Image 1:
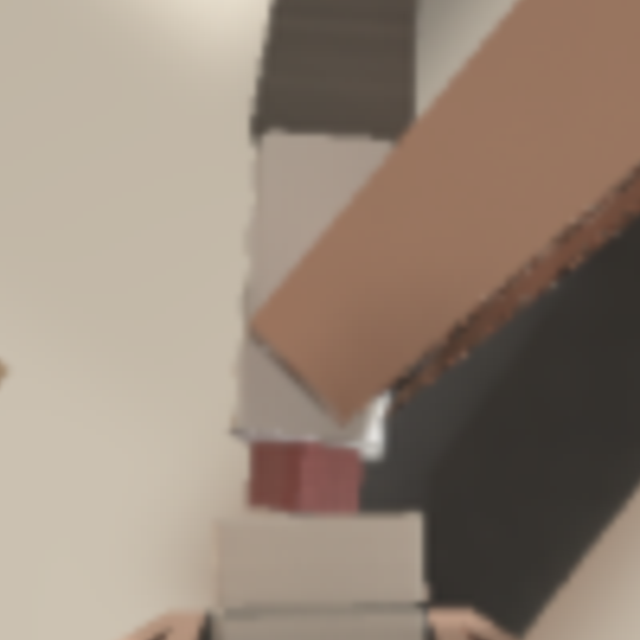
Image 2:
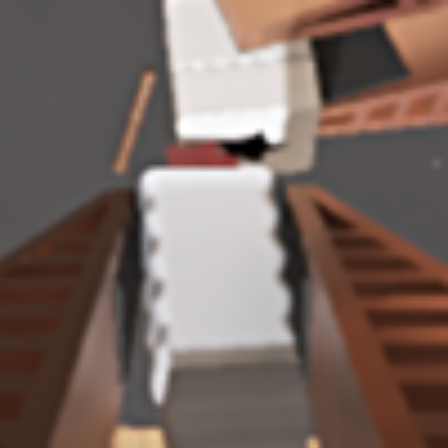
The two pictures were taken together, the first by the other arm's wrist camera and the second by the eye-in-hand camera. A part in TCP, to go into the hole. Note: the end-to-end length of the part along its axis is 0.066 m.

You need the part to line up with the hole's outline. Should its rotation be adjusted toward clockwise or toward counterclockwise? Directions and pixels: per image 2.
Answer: It should be adjusted toward counterclockwise.

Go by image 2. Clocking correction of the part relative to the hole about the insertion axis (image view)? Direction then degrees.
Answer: CCW 8 deg

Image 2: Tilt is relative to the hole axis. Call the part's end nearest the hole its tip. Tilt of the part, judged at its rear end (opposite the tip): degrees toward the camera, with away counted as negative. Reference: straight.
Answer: 7°

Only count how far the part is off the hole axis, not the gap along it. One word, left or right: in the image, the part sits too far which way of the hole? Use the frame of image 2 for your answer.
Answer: left

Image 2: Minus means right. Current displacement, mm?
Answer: 8.8 mm

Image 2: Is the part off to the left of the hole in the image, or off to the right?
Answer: It's off to the left.
